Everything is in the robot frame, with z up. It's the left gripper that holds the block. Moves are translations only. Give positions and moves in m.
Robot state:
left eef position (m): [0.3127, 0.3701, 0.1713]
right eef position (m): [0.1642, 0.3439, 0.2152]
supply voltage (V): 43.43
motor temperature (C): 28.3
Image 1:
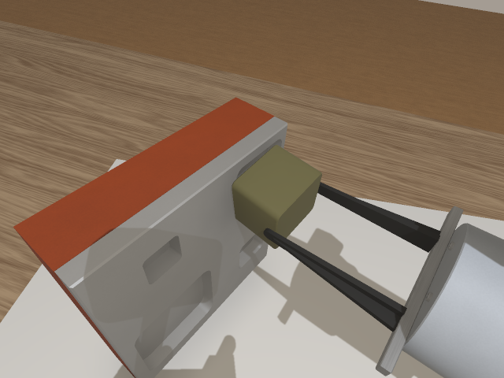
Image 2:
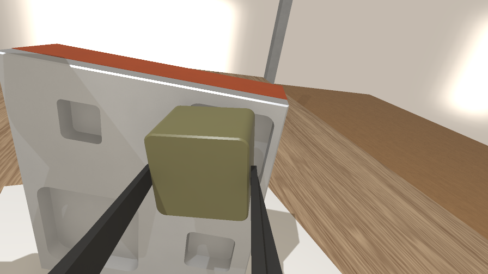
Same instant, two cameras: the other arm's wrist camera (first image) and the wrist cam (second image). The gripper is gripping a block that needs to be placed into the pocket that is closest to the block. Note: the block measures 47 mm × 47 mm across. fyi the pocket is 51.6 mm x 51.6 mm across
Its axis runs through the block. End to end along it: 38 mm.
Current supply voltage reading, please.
43.43 V

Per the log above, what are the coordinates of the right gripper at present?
[0.1642, 0.3439, 0.2152]
